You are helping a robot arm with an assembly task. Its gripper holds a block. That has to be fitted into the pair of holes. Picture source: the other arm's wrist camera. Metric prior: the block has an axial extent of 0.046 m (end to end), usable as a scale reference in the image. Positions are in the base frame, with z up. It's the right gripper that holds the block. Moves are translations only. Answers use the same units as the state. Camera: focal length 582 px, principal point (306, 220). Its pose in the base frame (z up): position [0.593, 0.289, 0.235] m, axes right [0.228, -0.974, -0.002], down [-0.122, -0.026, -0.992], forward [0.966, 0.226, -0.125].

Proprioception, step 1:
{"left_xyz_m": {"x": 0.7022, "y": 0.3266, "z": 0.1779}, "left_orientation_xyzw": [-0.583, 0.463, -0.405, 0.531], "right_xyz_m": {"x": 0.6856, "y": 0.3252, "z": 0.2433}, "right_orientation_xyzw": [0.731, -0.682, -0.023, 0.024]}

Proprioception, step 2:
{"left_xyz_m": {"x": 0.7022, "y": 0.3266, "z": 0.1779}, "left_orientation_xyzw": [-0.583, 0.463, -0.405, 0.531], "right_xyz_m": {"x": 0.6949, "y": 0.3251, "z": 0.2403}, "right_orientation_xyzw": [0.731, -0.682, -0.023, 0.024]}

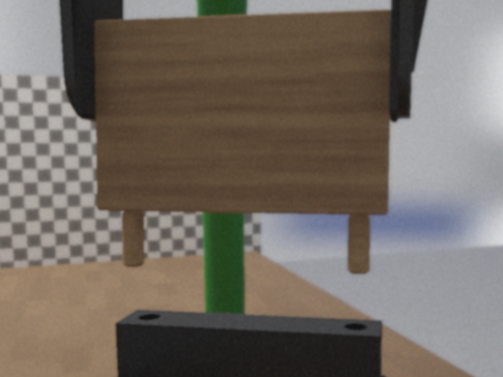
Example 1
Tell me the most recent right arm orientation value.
[0.731, -0.682, -0.023, 0.024]
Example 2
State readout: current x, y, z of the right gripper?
{"x": 0.6949, "y": 0.3251, "z": 0.2403}
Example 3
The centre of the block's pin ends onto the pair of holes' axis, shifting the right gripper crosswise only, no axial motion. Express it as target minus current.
{"x": 0.0082, "y": 0.0016, "z": 0.0000}
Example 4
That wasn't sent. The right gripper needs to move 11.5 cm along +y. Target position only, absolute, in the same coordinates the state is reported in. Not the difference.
{"x": 0.6949, "y": 0.4401, "z": 0.2403}
